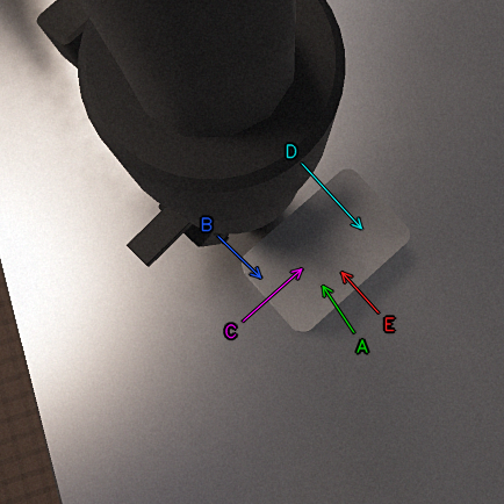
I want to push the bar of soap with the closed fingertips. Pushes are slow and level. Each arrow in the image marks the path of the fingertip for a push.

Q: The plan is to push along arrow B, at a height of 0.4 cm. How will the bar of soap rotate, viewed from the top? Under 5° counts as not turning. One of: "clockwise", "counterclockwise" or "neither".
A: counterclockwise
